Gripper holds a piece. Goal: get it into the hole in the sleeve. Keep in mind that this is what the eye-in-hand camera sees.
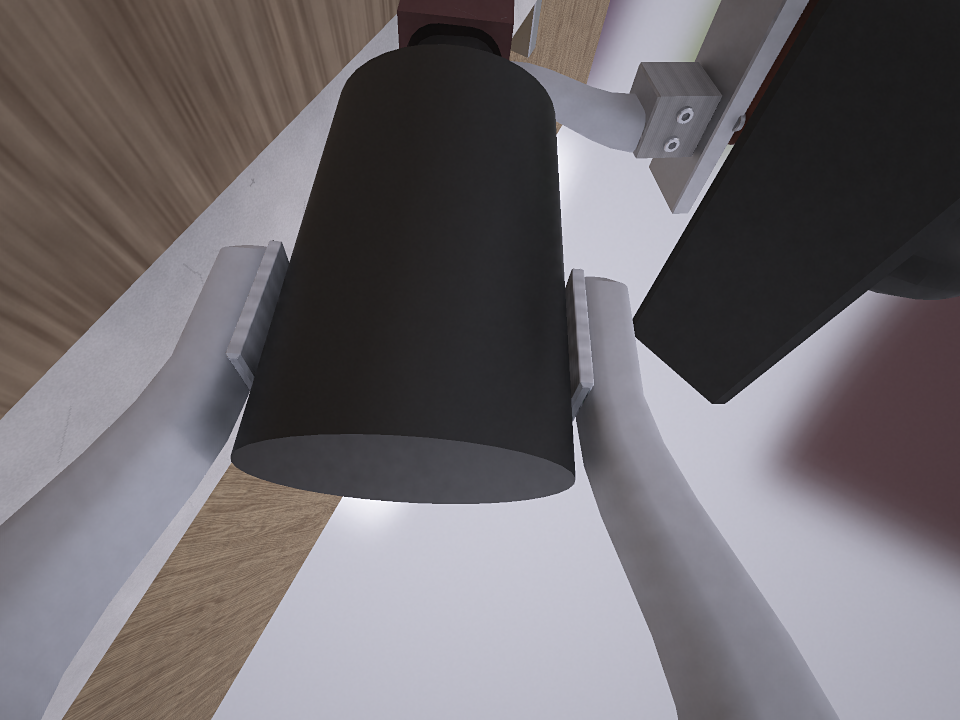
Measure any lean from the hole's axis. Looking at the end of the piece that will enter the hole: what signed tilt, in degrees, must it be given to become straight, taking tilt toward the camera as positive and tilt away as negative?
-2°
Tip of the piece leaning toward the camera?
Yes
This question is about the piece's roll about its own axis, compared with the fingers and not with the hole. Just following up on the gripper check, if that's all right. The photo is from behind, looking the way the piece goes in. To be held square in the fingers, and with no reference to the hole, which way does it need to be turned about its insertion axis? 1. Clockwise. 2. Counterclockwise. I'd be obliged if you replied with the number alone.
1
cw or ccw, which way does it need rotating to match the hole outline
cw
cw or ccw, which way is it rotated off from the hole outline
ccw
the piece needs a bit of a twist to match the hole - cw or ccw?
cw
